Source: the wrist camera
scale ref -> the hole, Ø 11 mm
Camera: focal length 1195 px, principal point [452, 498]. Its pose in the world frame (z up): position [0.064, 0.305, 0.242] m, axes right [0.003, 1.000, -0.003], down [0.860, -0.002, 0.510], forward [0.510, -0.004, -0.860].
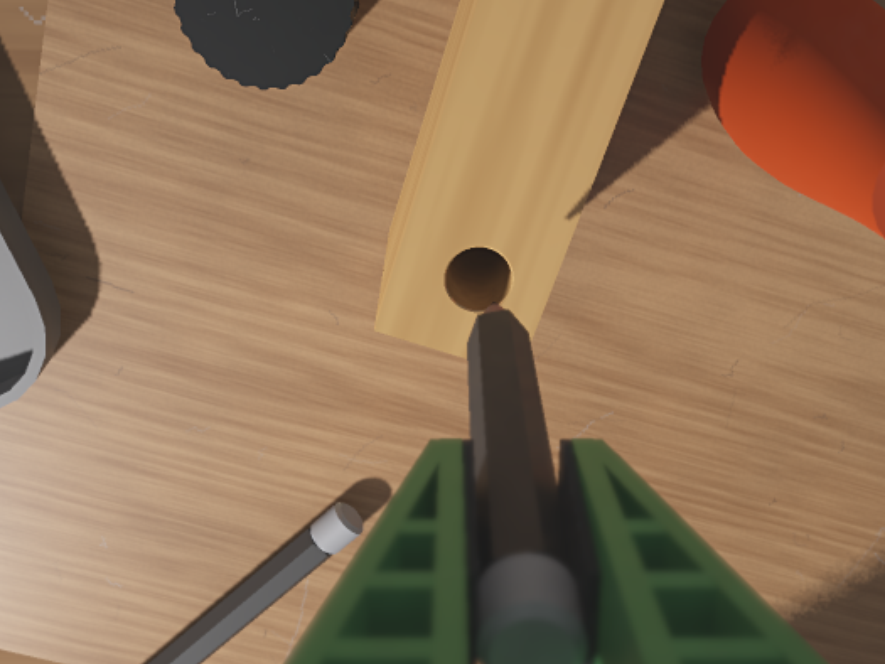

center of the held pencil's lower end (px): [494, 304]
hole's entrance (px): [478, 279]
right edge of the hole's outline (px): [512, 277]
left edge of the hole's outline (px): [445, 281]
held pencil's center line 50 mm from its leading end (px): [507, 422]
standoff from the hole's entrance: 10.8 mm
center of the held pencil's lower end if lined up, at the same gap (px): [479, 303]
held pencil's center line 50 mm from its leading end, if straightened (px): [505, 456]
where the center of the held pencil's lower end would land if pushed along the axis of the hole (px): [492, 280]
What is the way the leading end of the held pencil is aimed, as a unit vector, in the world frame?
[0.09, 0.00, -1.00]
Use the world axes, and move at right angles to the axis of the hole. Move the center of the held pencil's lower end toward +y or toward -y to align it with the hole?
-y
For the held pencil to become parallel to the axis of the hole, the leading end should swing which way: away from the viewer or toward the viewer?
toward
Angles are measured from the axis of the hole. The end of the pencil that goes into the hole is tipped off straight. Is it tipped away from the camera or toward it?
away
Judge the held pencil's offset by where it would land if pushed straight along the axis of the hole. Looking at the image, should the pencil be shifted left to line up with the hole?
Yes
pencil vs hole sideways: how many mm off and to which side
2.2 mm, right
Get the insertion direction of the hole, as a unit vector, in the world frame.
[0.00, 0.00, -1.00]
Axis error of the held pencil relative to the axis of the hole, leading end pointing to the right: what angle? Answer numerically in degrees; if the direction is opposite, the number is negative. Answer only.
-1
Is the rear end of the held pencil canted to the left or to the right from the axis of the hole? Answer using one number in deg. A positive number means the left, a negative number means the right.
-1
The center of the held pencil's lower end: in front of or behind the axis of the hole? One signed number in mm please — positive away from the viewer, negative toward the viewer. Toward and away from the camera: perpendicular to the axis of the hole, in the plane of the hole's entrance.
+0.3
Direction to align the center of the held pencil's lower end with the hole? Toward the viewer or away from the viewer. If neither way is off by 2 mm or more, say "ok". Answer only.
ok
